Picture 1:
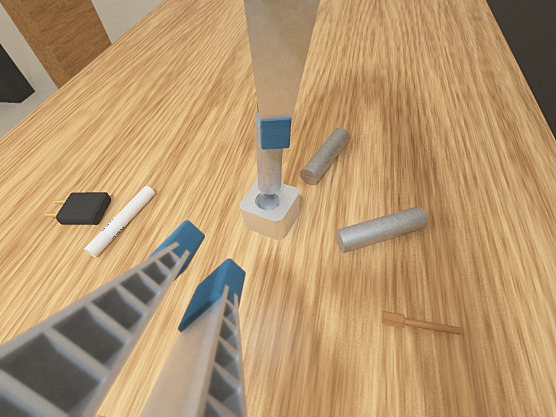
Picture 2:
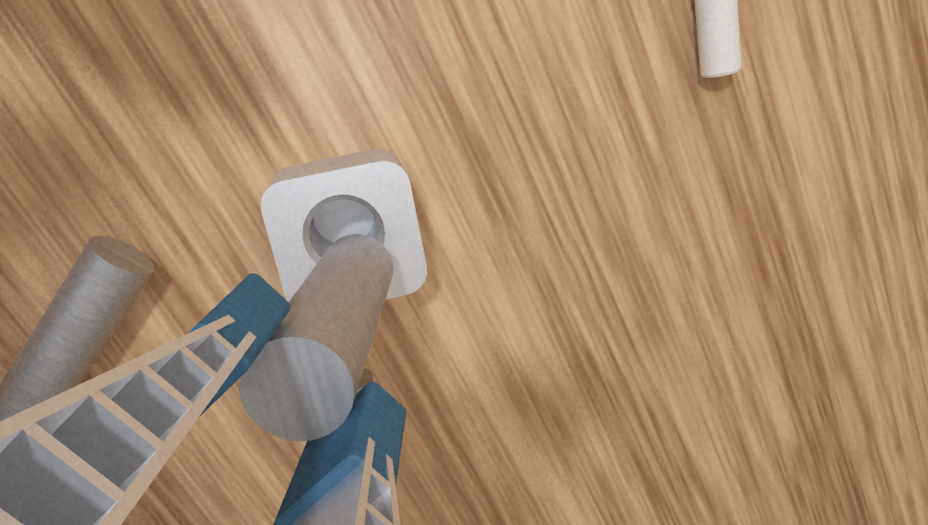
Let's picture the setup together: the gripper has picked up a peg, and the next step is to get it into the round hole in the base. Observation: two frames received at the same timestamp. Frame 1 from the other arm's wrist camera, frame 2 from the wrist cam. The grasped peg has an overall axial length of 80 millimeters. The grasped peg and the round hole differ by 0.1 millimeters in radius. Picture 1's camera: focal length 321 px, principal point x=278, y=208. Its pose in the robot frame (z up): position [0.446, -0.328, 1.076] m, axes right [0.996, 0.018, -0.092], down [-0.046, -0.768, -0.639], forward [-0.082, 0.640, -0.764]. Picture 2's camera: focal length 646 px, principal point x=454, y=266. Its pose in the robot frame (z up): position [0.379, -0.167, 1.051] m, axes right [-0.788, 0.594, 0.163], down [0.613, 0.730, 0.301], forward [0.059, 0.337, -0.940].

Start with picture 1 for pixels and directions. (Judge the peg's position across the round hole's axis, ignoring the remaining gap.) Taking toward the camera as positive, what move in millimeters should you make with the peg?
8.3 mm
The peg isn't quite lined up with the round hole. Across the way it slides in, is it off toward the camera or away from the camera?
away
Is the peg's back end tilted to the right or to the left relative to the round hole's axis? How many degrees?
Right, 6°
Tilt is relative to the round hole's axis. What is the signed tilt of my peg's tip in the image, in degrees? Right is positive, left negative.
-6°
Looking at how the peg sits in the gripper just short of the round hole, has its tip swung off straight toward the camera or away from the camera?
Its tip has swung 8° away from the camera.
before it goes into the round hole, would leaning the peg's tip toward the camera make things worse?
no
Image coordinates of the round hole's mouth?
x=268, y=199
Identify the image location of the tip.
x=269, y=185
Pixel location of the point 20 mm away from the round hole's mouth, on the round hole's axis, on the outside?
x=266, y=185
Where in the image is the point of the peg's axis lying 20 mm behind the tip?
x=269, y=171
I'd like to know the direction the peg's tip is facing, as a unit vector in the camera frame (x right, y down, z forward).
[-0.02, 0.55, 0.84]
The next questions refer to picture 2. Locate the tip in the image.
x=358, y=268
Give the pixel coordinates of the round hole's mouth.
x=344, y=234
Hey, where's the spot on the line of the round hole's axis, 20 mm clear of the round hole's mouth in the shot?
x=344, y=252
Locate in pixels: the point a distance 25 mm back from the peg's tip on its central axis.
x=344, y=294
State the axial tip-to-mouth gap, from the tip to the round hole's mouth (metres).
0.0109 m
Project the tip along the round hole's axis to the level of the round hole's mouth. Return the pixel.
x=357, y=258
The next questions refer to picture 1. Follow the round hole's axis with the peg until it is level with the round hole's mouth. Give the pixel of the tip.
x=270, y=193
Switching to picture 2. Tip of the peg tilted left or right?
Right
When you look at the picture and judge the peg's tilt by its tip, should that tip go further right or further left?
The tip should go further left.
